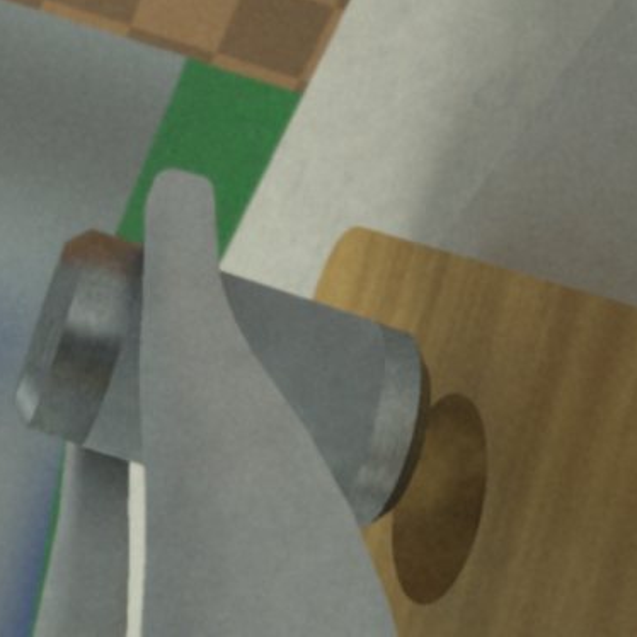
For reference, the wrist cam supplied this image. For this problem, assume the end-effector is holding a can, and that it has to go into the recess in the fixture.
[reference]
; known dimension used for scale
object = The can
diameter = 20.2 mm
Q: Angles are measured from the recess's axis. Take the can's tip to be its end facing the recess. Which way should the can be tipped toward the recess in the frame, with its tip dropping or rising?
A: rising
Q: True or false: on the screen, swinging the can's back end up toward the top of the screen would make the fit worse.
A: True
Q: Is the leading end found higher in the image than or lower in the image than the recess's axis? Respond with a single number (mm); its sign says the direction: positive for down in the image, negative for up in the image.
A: -4.8
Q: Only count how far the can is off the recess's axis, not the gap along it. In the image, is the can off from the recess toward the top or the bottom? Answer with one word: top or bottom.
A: top
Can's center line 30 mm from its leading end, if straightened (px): [109, 354]
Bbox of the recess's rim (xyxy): [391, 393, 487, 605]
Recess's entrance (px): [436, 495]
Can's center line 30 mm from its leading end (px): [111, 343]
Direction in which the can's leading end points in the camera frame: [0.95, 0.32, 0.07]
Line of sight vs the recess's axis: 66 deg
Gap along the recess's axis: 7.3 mm
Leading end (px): [395, 434]
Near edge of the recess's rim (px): [482, 511]
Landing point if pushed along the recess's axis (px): [463, 453]
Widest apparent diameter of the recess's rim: 215 px
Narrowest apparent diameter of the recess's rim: 88 px
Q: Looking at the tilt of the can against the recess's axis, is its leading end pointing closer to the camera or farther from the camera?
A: Closer
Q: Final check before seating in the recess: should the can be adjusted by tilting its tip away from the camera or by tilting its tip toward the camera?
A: It should be adjusted by tilting its tip 3° away from the camera.
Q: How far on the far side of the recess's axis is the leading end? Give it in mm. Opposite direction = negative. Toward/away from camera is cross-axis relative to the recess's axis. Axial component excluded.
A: -4.2
